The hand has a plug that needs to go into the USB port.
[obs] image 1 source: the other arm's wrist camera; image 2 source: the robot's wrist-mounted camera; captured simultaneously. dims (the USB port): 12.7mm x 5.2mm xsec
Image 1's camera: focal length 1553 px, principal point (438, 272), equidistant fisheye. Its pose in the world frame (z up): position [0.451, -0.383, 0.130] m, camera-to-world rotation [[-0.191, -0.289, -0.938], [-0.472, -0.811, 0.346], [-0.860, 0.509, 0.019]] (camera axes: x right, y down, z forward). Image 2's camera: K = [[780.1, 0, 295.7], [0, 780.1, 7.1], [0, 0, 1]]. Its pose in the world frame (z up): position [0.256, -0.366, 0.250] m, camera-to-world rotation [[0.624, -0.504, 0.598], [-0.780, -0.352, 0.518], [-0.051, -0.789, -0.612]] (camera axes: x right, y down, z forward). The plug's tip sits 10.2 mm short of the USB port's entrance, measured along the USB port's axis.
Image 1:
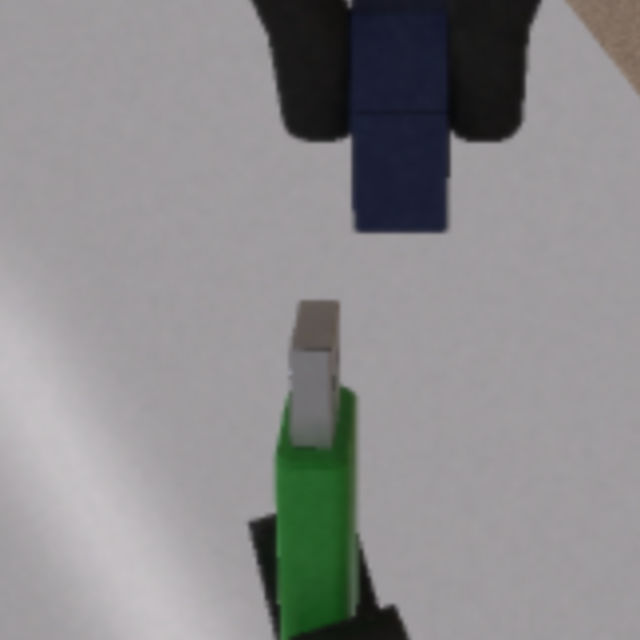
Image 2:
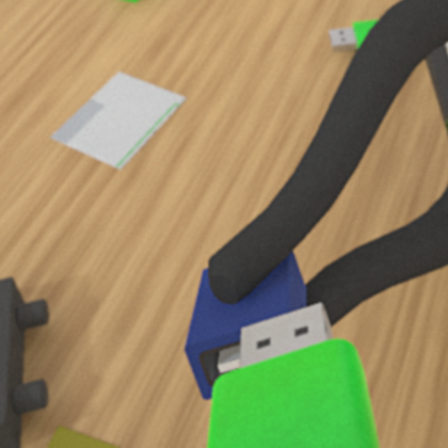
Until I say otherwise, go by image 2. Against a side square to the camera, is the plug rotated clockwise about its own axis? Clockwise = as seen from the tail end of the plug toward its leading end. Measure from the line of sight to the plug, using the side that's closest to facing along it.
no
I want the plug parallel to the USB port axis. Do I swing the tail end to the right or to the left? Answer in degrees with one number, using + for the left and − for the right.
2
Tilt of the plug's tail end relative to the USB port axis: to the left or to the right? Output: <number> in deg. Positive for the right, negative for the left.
2
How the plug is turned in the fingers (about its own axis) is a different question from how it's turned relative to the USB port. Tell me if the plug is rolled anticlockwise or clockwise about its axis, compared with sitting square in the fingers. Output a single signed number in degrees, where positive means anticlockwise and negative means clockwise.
18
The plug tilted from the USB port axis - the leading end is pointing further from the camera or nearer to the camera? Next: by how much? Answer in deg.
2 deg further
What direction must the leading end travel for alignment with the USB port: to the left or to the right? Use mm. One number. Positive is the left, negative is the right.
6
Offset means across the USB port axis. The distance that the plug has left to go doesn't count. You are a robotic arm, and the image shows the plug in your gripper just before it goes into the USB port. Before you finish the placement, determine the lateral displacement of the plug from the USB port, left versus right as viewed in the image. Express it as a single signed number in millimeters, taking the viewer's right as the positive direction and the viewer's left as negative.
+6 mm
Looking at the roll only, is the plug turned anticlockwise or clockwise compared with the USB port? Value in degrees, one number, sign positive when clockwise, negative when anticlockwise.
0
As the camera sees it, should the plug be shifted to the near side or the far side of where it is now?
the far side
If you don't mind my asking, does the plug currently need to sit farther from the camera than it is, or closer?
farther
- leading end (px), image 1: (314, 323)
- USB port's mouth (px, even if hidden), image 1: (403, 198)
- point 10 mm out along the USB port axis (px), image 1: (404, 280)
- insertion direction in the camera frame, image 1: [0.00, -0.89, -0.45]
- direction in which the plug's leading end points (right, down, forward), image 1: [0.02, -0.91, -0.40]
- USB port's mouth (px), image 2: (246, 358)
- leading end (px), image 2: (286, 328)
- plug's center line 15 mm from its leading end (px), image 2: (289, 396)
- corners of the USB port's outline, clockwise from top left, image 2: (202, 355), (279, 333), (289, 362), (212, 384)
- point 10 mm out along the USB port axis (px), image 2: (241, 402)
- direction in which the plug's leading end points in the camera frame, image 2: [-0.04, -0.14, 0.99]
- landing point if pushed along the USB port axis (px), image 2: (287, 289)
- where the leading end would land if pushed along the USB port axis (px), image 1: (311, 236)
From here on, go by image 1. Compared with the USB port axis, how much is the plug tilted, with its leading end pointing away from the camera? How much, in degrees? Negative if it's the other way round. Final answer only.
3
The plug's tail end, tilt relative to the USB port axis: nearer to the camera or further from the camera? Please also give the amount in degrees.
3 deg nearer
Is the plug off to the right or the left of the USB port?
It's off to the left.
